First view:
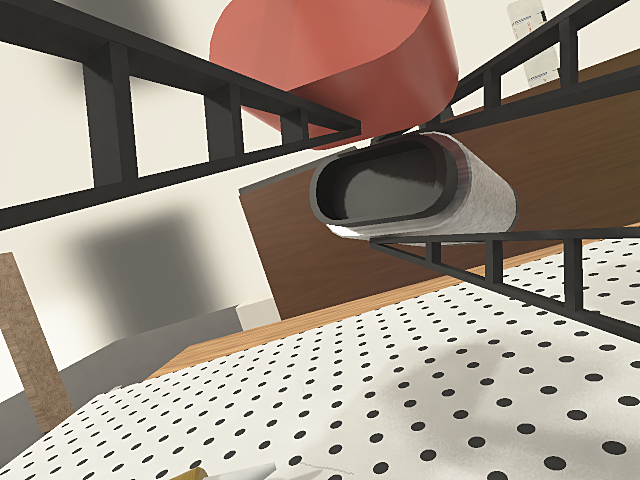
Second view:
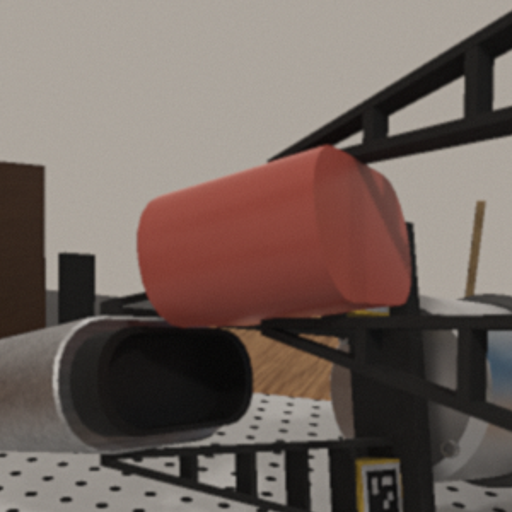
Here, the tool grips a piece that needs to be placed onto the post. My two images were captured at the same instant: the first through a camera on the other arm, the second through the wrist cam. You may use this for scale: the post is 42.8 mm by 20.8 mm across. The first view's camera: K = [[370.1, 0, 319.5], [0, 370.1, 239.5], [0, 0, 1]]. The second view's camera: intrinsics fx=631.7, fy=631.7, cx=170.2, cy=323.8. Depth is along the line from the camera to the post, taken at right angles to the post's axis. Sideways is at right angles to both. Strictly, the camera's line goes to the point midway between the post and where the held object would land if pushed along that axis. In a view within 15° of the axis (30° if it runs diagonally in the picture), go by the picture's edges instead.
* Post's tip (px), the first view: (369, 182)
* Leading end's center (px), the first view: (365, 94)
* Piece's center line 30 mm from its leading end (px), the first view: (312, 28)
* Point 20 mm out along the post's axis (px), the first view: (326, 167)
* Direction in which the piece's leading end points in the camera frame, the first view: [0.45, 0.07, 0.89]
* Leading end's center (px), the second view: (209, 265)
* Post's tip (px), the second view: (184, 378)
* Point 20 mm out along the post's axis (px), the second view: (261, 370)
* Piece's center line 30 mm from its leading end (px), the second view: (354, 235)
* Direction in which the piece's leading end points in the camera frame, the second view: [-0.80, 0.12, 0.58]
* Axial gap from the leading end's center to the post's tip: 6 mm
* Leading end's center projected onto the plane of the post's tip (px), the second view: (188, 271)
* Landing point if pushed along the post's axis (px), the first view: (376, 102)
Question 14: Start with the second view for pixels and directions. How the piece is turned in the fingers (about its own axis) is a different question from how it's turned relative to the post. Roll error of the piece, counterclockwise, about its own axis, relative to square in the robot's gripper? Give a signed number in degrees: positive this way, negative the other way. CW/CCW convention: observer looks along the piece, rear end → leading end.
4.4
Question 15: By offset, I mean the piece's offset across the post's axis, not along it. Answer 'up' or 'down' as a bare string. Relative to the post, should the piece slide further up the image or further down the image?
down
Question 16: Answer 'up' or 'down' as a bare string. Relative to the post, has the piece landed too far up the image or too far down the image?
up
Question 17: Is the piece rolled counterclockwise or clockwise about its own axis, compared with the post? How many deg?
Counterclockwise, 3.1°
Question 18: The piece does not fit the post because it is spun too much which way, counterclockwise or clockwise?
counterclockwise
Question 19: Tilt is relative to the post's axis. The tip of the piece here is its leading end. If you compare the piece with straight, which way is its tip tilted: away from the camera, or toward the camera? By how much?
Toward the camera, 10.9 degrees
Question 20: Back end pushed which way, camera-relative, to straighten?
Toward the camera.
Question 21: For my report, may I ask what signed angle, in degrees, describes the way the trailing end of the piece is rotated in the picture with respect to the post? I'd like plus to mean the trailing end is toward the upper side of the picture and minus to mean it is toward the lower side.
-2.2°
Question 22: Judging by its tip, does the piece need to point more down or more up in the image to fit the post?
down
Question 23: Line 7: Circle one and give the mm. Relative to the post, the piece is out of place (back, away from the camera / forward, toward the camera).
Back, away from the camera, 7 mm
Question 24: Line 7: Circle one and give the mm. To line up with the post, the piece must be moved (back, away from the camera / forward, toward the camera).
Forward, toward the camera, 7 mm
